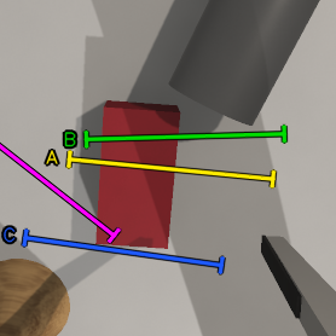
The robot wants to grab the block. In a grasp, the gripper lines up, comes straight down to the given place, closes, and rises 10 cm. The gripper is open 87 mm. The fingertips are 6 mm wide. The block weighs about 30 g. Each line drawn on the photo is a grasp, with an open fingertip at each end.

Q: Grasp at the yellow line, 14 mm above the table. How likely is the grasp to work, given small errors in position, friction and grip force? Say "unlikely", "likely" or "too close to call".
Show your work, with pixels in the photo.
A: Open fingertips: [69, 159] and [272, 179]
Way in: clear.
The fingers overlap it by 3 mm from their tips.
Width at the pads: 31 mm
Once gripped, the pads press on it head-on.
Weight: about 30 g
Center of mass: [136, 173], 5 mm horizontally from the middle of where it's gripped
The pads can hold that.
Answer: likely
